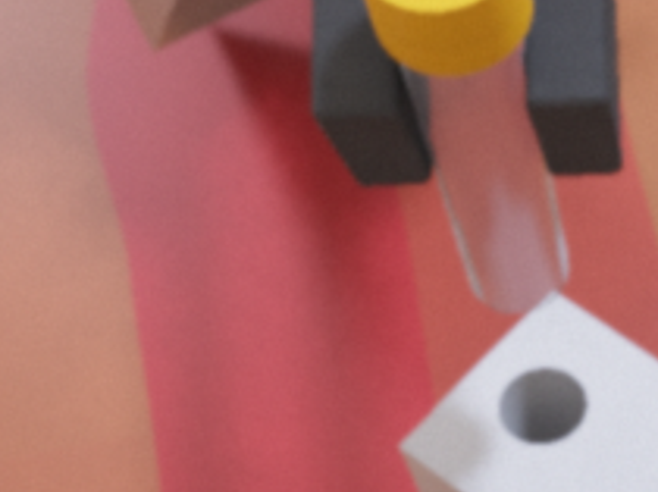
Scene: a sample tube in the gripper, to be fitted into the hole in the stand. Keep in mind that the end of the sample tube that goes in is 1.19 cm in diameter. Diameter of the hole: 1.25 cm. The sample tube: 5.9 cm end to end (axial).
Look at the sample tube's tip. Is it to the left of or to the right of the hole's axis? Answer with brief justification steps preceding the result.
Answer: Leading end at [519, 272], hole at [543, 405]
Gap along the axis ≈ 30.4 mm
Pushed straight in, it lands at [551, 403]
Its miss has a component of 9.0 px right
Scale that way ≈ 7.32 px/mm
Offset = 9.0 / 7.32 = 1.2 mm
Final answer: right
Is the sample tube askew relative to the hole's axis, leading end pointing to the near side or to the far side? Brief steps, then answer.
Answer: If it were straight, the sample tube would be seen about 36° from end-on
It's seen about 29° from end-on
Its top leans 36 - 29 = 7° to the near side, so its leading end points to the far side
Final answer: far side
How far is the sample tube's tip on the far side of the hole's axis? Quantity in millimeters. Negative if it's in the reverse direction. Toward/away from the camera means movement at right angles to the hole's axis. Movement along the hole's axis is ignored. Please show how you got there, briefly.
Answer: Leading end at [519, 272], hole at [543, 405]
Gap along the axis ≈ 30.4 mm
Pushed straight in, it lands at [551, 403]
Its miss has a component of 0.2 px to the far side
Scale that way ≈ 6.25 px/mm
Offset = 0.2 / 6.25 = 0.0 mm
Final answer: 0.0
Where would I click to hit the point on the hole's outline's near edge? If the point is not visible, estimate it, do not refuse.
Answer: [552, 444]
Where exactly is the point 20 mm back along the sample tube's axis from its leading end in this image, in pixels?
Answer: [496, 183]
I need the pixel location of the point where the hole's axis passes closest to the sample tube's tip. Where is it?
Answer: [509, 275]
